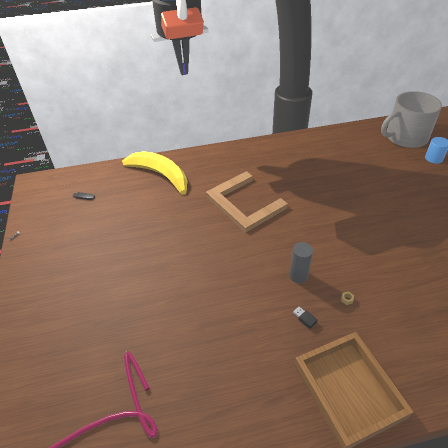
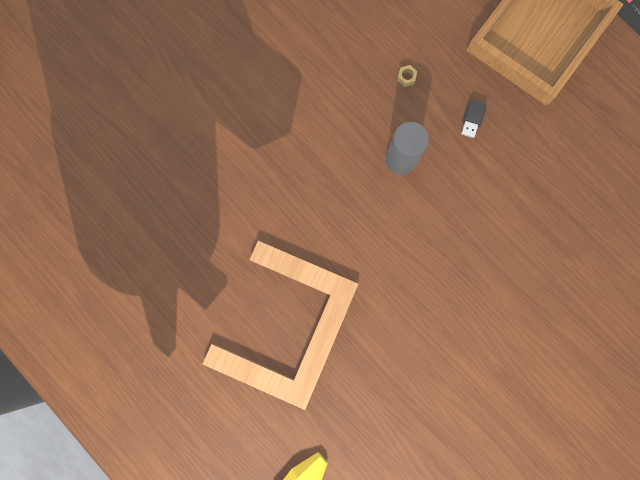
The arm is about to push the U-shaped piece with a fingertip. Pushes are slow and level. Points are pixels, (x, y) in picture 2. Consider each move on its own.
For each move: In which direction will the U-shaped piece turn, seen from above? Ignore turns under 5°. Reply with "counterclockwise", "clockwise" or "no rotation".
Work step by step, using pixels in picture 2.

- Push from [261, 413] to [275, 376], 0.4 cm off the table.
Center of mass: [293, 328]
The line of the push goes through the center of mass.
That leaves almost no lever to turn it.
Answer: no rotation

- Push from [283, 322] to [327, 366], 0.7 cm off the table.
Center of mass: [293, 328]
Looking along the push, its line passes 0.2 cm right of the center of mass.
That leaves almost no lever to turn it.
Answer: no rotation
